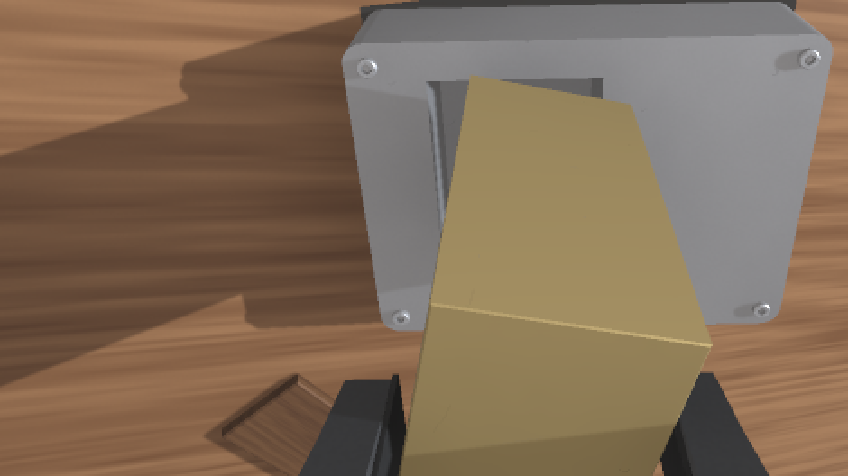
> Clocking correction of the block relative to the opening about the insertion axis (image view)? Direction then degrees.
CCW 12.5 deg

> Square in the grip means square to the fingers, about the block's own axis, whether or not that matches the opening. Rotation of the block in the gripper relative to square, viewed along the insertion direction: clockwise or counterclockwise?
Clockwise

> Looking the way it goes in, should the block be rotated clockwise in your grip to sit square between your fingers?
No

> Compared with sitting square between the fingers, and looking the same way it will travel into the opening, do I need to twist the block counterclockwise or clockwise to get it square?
counterclockwise

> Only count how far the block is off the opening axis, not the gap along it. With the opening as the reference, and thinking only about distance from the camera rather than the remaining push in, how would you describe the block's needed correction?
Further from the camera

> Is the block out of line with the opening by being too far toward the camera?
Yes

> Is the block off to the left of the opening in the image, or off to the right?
It's off to the right.

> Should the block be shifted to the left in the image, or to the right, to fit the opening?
It should be shifted to the left.
